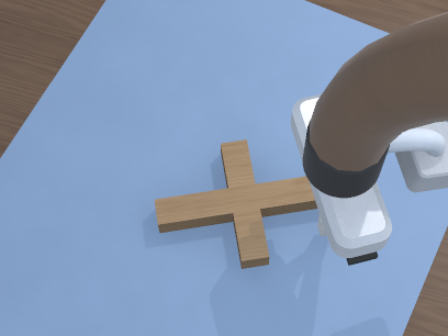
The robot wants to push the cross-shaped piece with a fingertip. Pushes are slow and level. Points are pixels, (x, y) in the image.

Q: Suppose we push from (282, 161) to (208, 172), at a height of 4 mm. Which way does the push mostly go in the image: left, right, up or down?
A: left

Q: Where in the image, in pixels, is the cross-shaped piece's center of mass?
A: (244, 202)

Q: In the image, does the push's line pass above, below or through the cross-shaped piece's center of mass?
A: Above it

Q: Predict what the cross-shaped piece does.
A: It slides, and turns counterclockwise by about 35° (seen from above).
